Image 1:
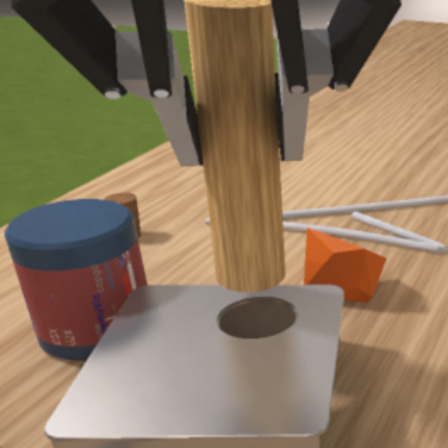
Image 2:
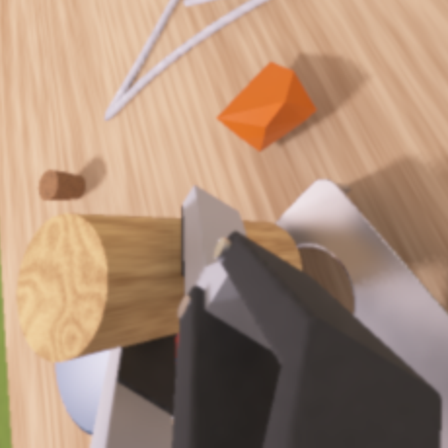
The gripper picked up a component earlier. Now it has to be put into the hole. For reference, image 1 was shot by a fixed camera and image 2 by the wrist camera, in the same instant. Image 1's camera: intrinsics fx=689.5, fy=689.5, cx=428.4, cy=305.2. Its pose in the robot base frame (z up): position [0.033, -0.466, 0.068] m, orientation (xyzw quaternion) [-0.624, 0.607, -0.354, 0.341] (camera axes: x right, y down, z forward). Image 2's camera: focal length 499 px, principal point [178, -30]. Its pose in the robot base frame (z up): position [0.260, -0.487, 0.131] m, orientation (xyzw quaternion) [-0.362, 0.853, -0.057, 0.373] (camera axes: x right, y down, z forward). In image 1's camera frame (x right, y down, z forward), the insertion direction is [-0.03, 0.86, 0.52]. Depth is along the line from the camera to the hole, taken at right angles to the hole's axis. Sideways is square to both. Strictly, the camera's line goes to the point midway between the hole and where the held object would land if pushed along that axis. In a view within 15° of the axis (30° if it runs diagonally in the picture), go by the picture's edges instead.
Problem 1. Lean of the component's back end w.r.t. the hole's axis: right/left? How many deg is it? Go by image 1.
Right, 2°

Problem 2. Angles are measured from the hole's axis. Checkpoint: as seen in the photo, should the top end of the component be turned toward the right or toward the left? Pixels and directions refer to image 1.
left

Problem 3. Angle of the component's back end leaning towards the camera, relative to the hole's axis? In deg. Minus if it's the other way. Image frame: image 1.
1

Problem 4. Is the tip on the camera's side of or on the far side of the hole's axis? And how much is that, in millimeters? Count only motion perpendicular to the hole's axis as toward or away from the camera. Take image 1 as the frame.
Far side, 18.1 mm

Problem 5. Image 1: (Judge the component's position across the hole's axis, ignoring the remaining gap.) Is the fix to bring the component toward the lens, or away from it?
Toward the lens, 18.1 mm.
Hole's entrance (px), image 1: [257, 316]
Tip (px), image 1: [251, 274]
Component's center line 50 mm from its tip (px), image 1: [242, 173]
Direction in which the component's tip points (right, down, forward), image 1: [-0.06, 0.85, 0.53]
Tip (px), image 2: [265, 262]
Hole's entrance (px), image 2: [312, 293]
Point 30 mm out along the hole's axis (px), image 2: [280, 300]
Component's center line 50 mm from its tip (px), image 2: [203, 269]
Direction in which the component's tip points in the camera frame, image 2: [0.56, 0.38, 0.73]
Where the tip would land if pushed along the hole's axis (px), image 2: [278, 261]
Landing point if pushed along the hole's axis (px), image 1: [253, 297]

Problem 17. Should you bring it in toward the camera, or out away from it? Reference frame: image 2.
In toward the camera

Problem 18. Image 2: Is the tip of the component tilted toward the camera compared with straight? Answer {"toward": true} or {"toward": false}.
{"toward": false}

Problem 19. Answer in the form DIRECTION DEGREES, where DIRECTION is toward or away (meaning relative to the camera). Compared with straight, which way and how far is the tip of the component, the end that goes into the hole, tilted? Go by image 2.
away 2
